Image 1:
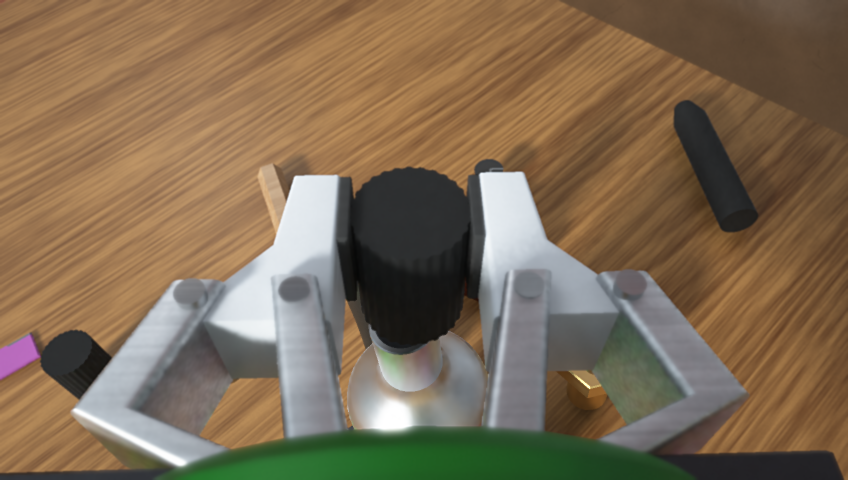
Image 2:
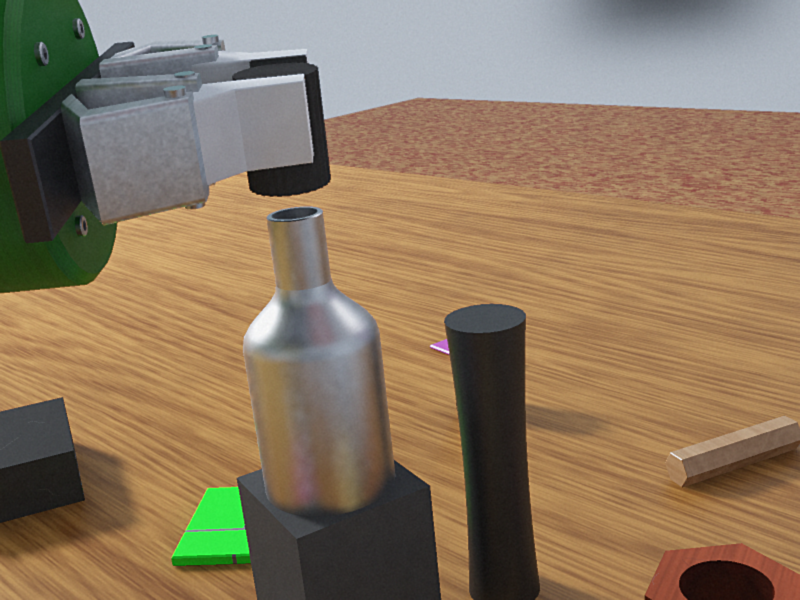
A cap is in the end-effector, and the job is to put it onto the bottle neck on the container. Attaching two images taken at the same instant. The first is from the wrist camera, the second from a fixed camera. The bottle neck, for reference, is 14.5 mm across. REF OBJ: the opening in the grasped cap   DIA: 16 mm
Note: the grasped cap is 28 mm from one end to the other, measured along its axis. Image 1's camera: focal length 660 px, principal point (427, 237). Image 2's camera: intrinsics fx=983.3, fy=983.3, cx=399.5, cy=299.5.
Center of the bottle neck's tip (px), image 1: (402, 323)
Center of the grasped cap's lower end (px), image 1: (412, 300)
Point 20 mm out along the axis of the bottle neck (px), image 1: (389, 269)
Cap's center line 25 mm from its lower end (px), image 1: (410, 221)
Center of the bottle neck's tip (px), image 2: (294, 213)
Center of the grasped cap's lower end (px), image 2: (290, 183)
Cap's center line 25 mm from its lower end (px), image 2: (276, 83)
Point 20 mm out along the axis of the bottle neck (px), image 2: (283, 135)
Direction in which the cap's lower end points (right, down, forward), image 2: [0.08, 0.91, 0.41]
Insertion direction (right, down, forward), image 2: [0.10, 0.94, 0.33]
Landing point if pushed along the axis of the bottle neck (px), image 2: (294, 216)
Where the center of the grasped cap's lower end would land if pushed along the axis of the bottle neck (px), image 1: (416, 321)
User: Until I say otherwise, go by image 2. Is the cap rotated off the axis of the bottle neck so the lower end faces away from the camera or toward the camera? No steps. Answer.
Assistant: Away
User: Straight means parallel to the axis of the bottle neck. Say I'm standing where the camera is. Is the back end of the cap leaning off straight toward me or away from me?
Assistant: Toward
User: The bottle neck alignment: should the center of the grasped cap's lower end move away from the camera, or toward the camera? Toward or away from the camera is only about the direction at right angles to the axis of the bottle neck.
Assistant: Away
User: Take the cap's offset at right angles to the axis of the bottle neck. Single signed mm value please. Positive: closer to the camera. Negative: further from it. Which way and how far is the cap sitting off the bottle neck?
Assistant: 3.0
